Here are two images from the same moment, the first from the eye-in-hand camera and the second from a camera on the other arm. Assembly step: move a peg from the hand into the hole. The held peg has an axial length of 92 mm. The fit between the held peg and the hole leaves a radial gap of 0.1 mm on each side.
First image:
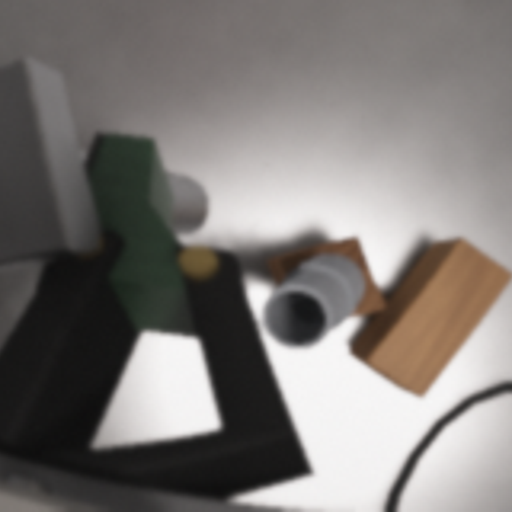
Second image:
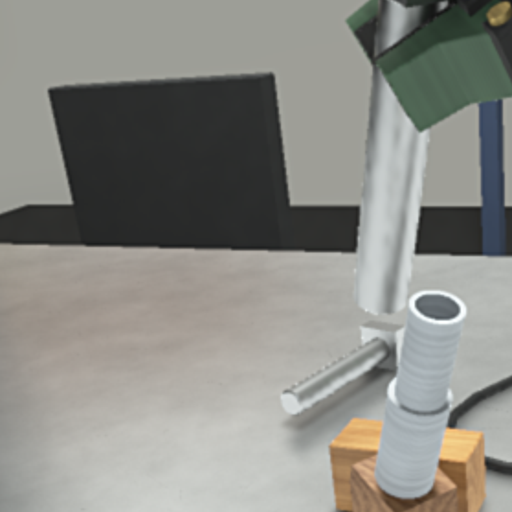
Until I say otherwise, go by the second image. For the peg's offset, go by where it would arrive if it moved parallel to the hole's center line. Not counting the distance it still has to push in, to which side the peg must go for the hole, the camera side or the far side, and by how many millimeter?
To the far side, 33.1 mm.
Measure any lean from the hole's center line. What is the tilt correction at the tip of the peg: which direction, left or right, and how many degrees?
Left, 2°
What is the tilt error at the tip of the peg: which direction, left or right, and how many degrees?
Right, 2°
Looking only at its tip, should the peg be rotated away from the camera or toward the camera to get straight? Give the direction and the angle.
Toward the camera, 2°
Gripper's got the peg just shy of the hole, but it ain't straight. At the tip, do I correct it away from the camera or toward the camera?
Toward
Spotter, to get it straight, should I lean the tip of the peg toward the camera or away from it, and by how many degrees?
Toward the camera, 2°
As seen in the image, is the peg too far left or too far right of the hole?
Too far left
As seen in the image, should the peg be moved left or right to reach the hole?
Right
